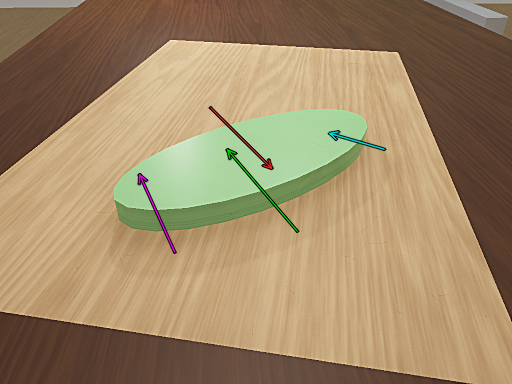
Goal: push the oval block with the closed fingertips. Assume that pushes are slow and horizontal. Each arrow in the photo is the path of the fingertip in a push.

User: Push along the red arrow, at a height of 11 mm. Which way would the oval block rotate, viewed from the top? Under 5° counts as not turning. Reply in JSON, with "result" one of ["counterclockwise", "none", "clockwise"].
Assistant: {"result": "none"}
